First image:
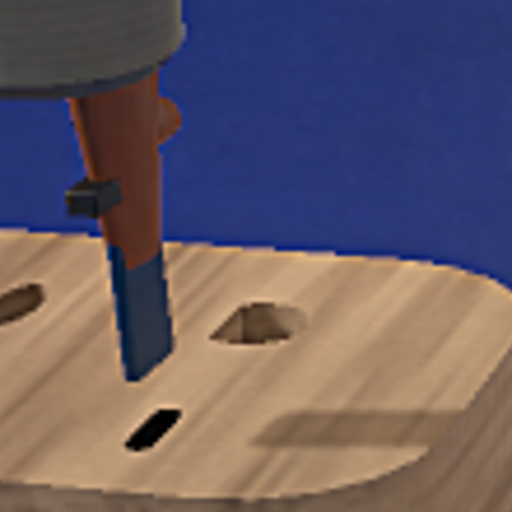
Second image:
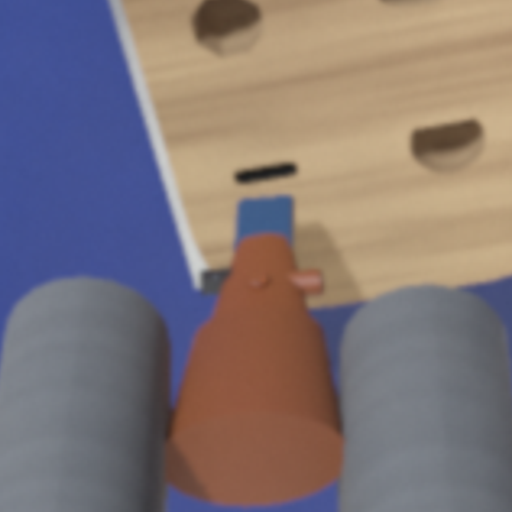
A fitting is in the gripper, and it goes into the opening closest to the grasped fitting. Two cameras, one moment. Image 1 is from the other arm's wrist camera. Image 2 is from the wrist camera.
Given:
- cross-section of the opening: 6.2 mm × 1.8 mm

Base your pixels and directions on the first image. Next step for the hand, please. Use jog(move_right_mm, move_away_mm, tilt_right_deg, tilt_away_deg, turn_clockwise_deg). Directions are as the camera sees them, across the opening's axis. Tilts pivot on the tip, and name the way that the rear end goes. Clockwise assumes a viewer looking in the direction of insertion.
jog(-0.2, 0.1, 1, 0, -4)
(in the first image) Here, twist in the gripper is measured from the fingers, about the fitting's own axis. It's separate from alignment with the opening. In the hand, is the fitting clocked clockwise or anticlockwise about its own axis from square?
Anticlockwise
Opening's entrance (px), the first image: (153, 429)
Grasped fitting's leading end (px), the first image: (150, 365)
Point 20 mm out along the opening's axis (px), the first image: (119, 98)
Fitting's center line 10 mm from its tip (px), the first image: (128, 200)
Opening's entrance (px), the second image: (265, 173)
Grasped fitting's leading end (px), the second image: (265, 200)
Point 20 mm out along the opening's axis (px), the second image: (263, 307)
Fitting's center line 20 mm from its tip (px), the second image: (259, 336)
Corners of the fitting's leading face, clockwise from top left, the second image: (236, 199), (293, 193), (295, 202), (238, 208)
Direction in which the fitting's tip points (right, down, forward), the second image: [0.04, -0.66, 0.75]
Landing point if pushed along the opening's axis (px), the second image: (266, 175)
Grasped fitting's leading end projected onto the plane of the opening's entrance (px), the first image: (156, 429)
